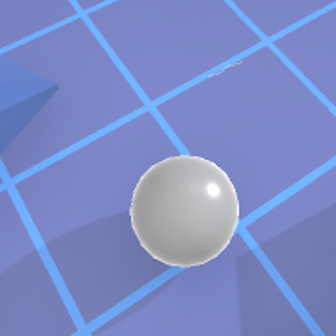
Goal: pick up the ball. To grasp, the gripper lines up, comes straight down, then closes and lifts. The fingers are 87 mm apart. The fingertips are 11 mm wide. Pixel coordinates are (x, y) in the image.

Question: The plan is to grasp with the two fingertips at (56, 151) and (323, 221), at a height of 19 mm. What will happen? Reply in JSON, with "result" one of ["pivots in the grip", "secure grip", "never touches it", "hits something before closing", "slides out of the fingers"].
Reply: {"result": "secure grip"}
